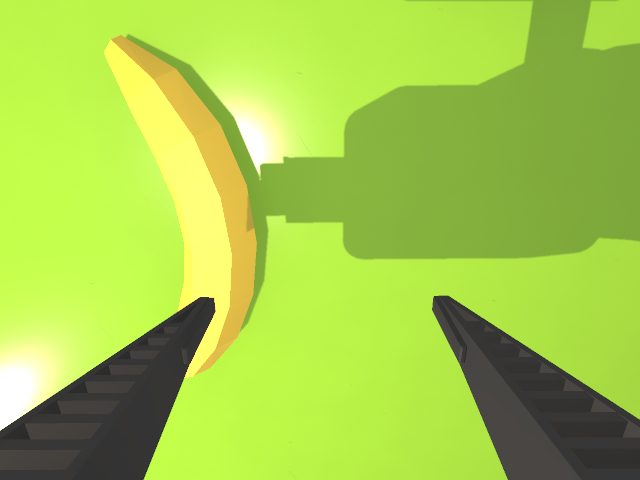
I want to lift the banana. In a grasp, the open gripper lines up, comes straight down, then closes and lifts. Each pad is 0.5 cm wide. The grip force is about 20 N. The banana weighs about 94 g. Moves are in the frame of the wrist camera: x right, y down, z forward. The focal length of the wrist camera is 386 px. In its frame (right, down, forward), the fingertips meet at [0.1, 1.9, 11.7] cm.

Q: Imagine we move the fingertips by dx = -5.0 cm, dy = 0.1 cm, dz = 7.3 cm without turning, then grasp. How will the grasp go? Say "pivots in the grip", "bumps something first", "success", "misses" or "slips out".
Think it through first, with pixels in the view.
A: Open fingertips: [153, 282] and [287, 281]
Their height above the table: 1.1 cm
Way in: clear.
The fingers overlap it by 1.8 cm from their tips.
Width at the pads: 3.4 cm
Once gripped, the pads press on it about 15° from head-on.
Weight: about 94 g
Center of mass: [201, 241], 2.3 cm horizontally from the middle of where it's gripped
The pads can hold that.
Answer: success
